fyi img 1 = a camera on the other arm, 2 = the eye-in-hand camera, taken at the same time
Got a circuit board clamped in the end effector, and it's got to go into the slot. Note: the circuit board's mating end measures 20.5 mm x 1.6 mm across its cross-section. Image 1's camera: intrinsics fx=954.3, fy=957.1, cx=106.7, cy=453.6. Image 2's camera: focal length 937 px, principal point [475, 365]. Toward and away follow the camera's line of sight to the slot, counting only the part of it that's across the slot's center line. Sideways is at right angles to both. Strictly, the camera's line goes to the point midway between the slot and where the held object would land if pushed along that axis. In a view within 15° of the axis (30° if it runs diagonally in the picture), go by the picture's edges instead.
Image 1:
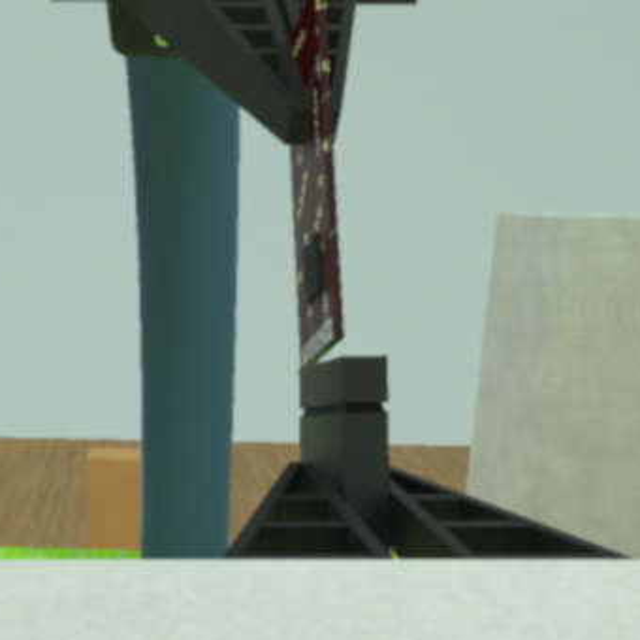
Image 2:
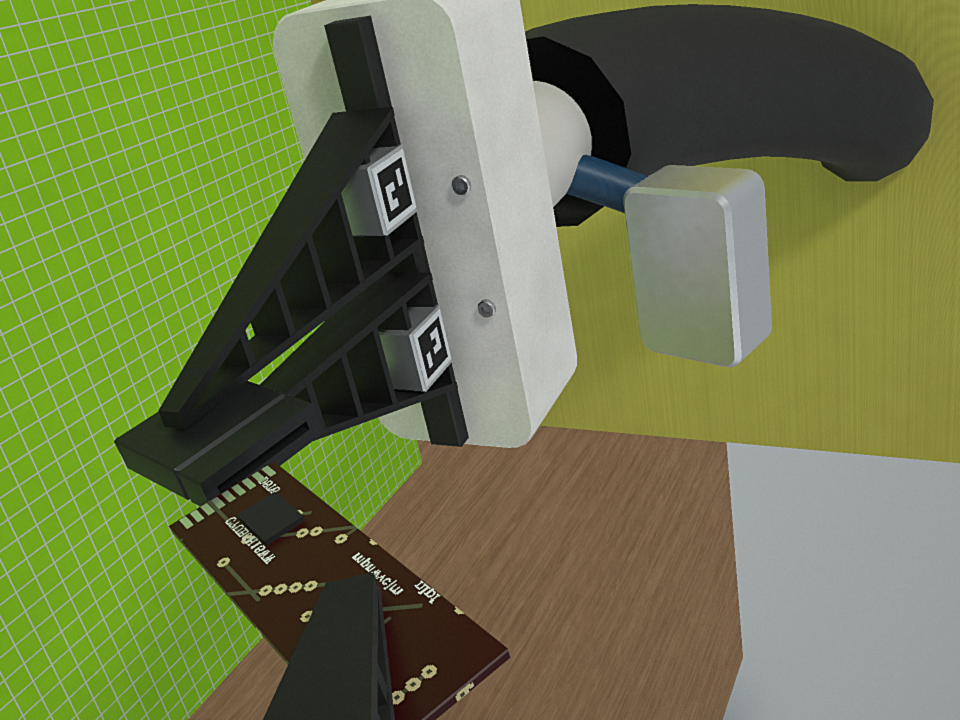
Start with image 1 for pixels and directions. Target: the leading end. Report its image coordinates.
[321, 355]

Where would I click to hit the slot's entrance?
[339, 362]

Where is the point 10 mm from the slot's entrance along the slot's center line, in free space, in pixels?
[338, 301]

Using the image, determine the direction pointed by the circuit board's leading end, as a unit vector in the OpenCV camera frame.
[0.01, 0.98, -0.18]

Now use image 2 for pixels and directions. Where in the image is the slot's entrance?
[265, 456]

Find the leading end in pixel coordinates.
[223, 495]

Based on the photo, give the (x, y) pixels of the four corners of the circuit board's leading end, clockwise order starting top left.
[167, 525], [273, 460], [276, 467], [171, 532]

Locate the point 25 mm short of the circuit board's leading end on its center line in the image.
[289, 558]

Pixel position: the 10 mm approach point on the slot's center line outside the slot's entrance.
[299, 471]

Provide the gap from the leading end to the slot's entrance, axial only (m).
0.0021

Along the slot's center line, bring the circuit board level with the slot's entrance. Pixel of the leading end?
[216, 492]

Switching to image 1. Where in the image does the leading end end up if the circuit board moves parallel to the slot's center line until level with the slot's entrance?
[321, 367]

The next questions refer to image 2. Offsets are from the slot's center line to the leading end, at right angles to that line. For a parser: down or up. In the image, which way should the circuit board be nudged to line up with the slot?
up

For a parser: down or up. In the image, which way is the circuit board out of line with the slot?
down

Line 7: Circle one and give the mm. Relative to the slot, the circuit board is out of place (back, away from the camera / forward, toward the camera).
Forward, toward the camera, 6.0 mm

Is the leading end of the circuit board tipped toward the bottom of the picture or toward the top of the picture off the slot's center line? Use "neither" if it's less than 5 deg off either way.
Up

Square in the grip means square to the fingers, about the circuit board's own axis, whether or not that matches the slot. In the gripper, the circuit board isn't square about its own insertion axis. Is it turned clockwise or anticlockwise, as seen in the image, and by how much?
anticlockwise, 2°

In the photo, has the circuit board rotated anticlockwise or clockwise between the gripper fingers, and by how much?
It has rotated 2° anticlockwise between the fingers.

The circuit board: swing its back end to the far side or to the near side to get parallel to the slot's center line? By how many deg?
7 deg to the far side

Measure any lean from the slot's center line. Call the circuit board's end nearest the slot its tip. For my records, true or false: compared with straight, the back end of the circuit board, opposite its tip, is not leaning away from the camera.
True

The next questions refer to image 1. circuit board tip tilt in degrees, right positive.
2

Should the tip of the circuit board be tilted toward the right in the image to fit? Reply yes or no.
no
